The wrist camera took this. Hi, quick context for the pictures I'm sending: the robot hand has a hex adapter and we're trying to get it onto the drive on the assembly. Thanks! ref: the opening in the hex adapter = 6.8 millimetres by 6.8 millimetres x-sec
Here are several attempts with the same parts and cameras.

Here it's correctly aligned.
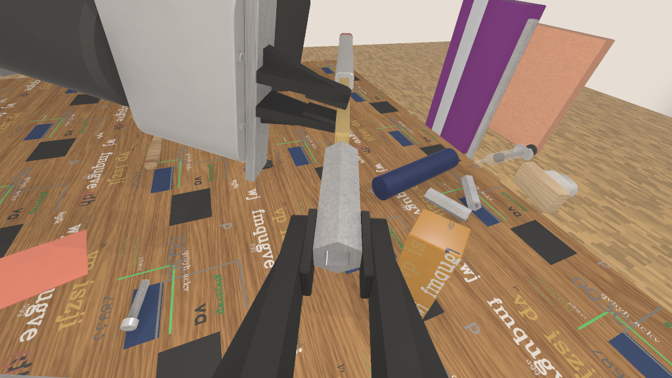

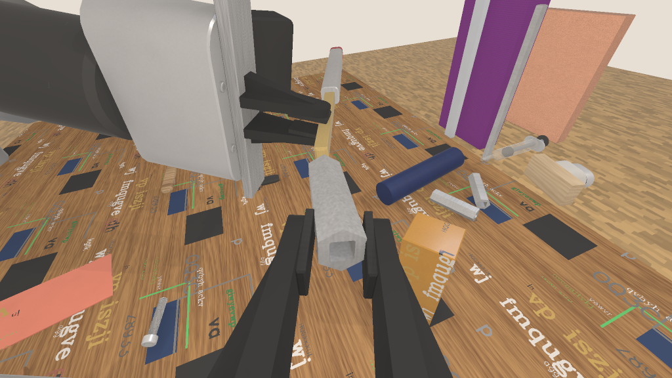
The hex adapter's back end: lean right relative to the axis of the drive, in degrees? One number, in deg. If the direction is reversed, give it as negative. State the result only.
+9

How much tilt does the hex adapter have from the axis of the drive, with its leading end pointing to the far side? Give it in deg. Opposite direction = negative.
+11

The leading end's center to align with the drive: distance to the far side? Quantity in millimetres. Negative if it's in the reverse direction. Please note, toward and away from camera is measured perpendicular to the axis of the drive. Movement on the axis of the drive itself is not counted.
+1

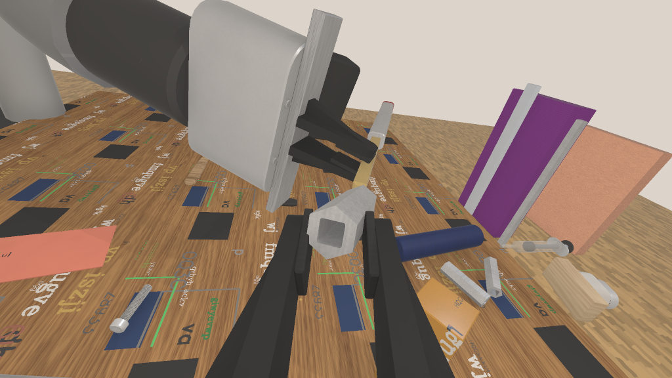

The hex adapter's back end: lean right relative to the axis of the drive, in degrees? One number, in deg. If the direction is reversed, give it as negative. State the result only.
-6

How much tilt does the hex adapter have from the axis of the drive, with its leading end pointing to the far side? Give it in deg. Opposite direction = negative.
+20

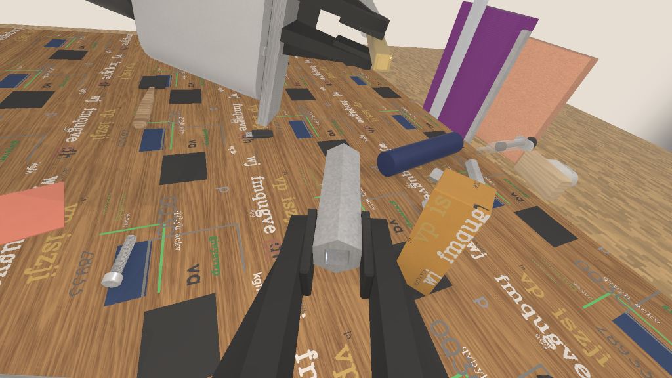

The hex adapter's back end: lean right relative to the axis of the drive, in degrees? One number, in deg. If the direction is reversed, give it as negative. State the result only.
-1

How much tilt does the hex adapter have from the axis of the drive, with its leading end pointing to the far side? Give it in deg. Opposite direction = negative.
+2

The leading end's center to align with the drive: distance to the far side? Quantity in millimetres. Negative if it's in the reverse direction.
-27

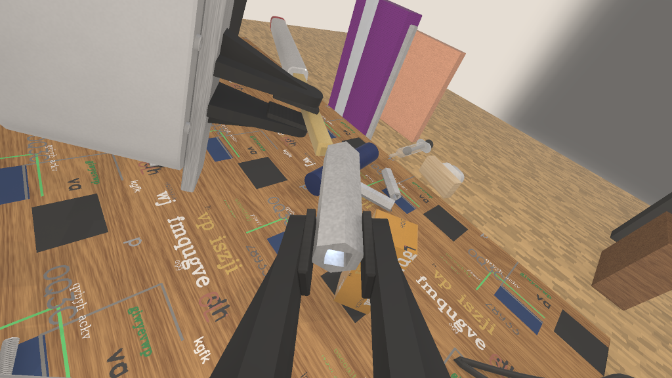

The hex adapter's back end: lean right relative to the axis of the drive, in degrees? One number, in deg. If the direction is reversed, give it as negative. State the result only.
-15

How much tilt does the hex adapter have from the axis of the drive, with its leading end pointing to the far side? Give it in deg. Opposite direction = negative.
+10

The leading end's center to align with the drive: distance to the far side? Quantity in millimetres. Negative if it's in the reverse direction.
-3

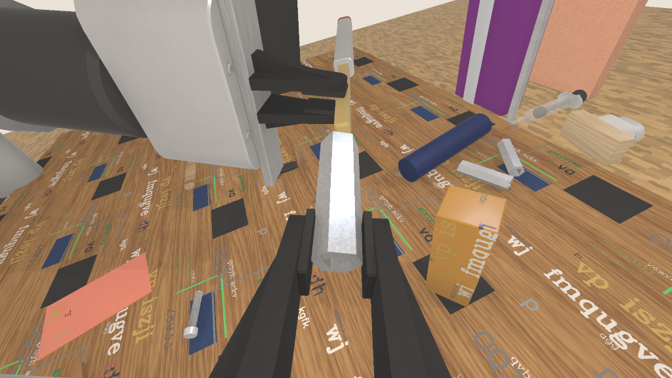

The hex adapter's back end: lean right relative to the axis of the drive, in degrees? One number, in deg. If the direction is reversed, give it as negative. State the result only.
+1

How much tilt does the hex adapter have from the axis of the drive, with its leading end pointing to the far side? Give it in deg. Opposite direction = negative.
-7

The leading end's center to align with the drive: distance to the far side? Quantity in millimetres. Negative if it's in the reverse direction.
+1
